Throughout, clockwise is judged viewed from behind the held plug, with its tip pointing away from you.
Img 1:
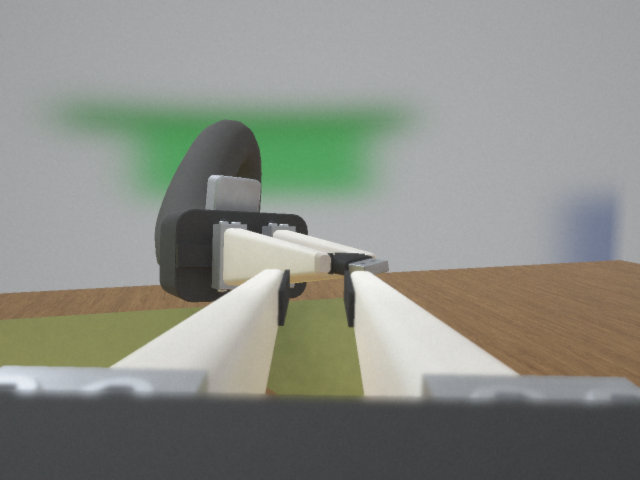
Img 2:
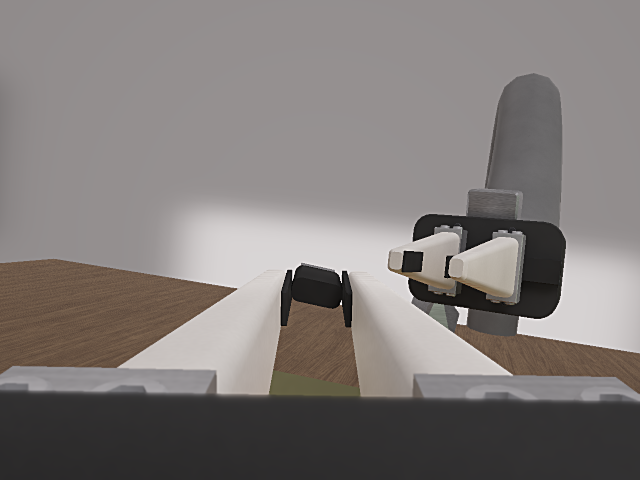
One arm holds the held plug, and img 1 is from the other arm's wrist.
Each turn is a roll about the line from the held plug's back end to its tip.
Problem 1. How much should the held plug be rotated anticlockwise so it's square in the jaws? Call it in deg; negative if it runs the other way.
11
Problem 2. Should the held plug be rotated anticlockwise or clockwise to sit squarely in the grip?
Anticlockwise
